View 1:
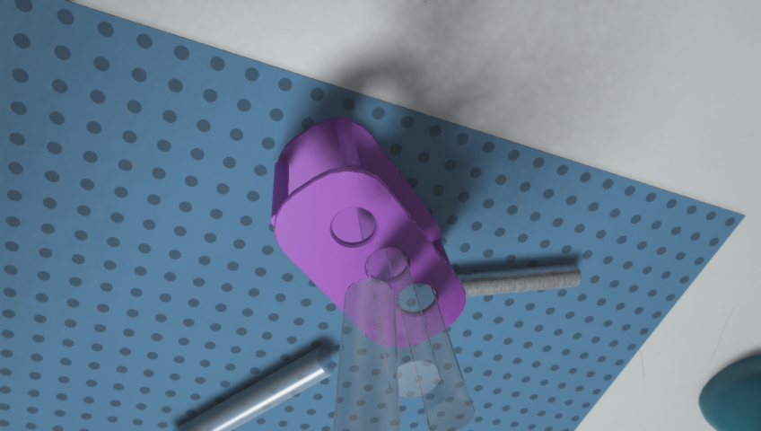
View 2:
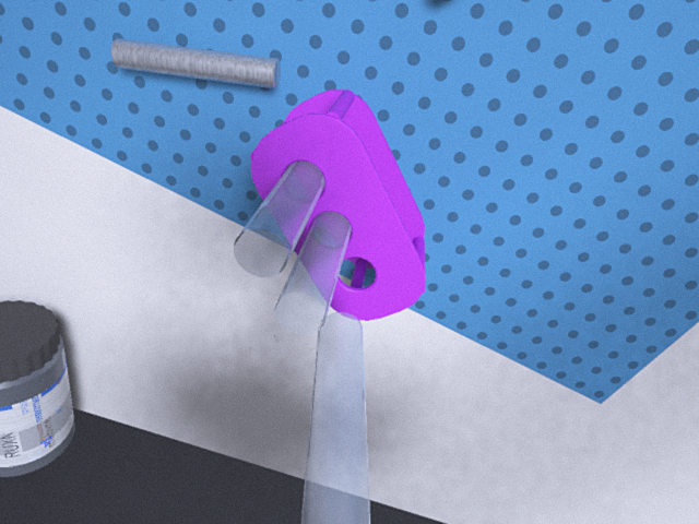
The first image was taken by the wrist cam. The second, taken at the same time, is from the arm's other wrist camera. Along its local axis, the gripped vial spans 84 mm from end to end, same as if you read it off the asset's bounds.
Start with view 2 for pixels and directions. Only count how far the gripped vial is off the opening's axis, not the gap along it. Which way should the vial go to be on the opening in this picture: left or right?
right

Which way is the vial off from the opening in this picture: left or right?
left

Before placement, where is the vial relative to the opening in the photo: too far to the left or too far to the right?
It's too far to the left.

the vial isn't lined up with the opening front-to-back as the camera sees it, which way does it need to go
back, away from the camera

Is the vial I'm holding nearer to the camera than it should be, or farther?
It's nearer than it should be.

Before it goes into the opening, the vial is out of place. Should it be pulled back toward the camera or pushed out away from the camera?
Pushed out

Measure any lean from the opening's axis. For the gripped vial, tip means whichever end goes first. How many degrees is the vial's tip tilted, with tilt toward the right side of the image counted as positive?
-7.6°

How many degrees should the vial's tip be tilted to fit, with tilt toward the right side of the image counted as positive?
7.6°
